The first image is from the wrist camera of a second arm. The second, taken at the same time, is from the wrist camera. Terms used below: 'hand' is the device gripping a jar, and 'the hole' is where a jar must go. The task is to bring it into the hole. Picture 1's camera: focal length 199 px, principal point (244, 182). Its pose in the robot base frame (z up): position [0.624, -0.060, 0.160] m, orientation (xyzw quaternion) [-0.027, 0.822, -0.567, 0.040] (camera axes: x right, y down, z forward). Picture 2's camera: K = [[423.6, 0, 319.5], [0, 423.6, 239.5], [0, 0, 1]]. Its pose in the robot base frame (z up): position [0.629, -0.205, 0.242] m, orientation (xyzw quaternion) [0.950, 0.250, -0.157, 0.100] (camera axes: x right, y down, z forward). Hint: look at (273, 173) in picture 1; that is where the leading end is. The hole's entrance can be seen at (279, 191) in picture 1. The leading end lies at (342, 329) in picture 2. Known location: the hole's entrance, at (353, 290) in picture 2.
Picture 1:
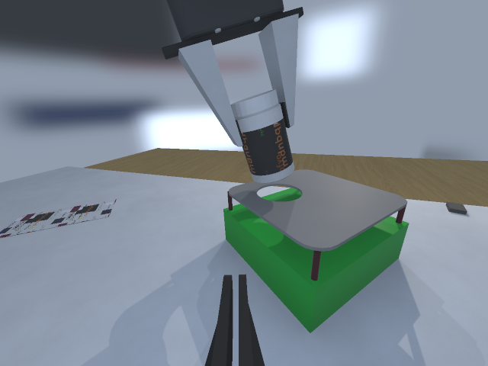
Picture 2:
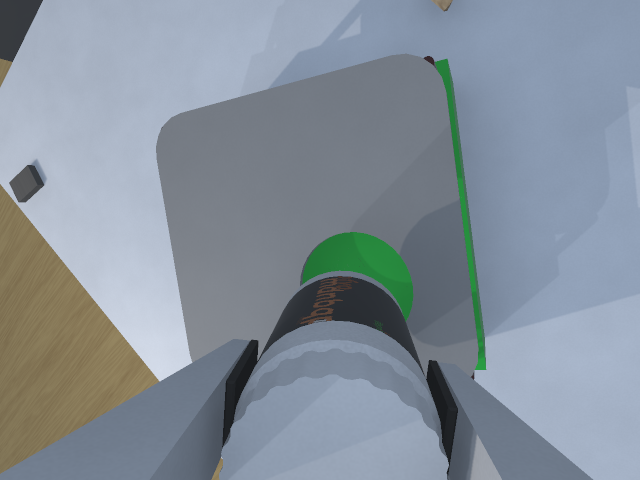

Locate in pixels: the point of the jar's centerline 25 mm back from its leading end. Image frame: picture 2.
(340, 356)
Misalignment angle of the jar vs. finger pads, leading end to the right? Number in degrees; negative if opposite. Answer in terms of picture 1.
0.0
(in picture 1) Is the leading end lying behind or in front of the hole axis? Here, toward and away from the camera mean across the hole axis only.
Behind
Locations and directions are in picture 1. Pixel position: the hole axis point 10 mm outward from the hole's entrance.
(279, 183)
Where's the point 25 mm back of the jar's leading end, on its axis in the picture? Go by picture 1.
(267, 153)
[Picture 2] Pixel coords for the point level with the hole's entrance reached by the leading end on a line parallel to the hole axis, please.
(355, 316)
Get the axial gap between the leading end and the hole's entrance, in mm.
17.9 mm
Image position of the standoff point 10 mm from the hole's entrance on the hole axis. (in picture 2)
(347, 295)
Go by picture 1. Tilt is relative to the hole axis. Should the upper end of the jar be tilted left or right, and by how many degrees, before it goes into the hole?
Right, 14.6 degrees
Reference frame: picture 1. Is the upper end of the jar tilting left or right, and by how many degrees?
Left, 14.6 degrees
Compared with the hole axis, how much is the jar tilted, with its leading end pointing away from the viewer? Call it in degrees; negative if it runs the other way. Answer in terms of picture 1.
6.8
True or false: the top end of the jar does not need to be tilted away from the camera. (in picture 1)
False
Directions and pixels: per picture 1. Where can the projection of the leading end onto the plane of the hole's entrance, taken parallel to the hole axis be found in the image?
(273, 188)
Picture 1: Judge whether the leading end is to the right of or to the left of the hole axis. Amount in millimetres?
Left, 6.6 mm
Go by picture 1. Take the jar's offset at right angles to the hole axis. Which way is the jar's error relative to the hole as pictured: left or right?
Left
